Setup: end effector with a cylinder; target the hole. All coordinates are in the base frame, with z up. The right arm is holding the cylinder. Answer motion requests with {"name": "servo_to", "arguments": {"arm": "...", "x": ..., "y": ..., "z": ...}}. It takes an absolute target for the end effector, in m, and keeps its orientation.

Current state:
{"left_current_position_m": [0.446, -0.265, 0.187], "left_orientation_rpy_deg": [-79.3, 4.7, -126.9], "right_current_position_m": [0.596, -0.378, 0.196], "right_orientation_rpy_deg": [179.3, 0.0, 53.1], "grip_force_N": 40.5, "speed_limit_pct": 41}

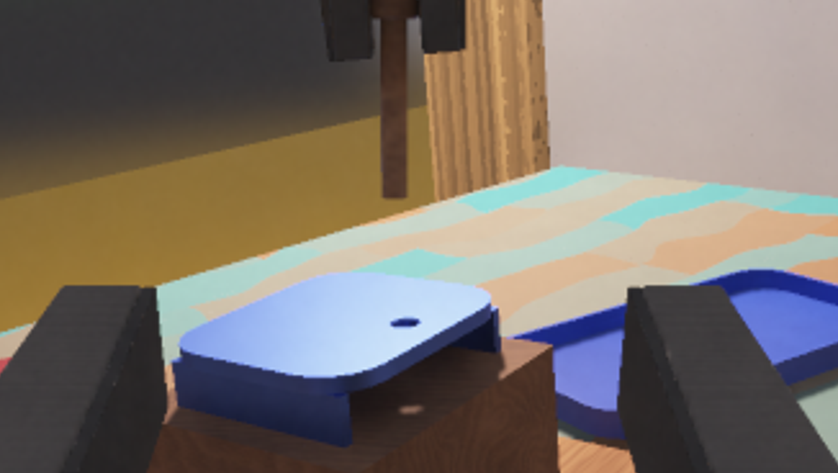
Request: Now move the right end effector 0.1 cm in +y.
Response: {"name": "servo_to", "arguments": {"arm": "right", "x": 0.596, "y": -0.377, "z": 0.196}}
